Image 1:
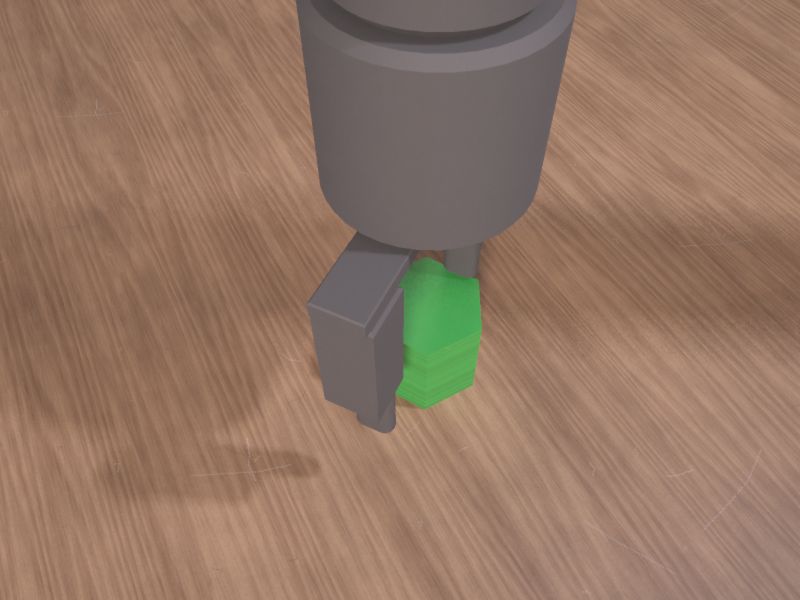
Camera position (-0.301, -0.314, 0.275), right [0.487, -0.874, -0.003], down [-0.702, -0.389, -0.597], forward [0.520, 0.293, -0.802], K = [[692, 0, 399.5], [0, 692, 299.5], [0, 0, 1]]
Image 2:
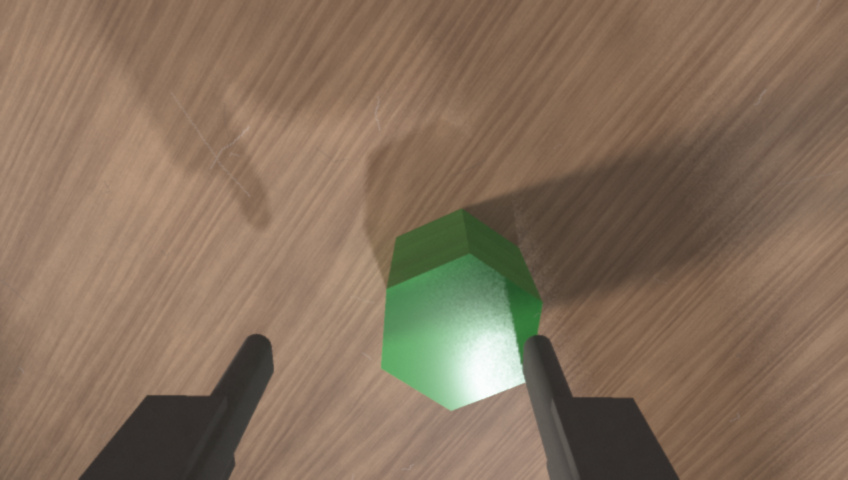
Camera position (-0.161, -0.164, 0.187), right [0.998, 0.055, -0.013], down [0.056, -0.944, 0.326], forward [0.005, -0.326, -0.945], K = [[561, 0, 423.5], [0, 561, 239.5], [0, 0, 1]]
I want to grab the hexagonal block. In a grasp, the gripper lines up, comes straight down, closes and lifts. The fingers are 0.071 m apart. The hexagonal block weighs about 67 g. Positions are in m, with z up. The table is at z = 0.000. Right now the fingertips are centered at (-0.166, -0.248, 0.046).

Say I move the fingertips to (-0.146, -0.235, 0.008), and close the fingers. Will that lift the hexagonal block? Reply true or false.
true

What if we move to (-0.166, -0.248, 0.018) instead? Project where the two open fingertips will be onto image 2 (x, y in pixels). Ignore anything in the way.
(295, 310) and (507, 311)

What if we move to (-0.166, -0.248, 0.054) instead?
(266, 370) and (526, 371)

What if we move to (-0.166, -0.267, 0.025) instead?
(293, 370) and (506, 371)

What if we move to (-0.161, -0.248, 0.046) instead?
(289, 355) and (537, 356)

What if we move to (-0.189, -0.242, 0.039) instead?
(199, 320) and (439, 320)
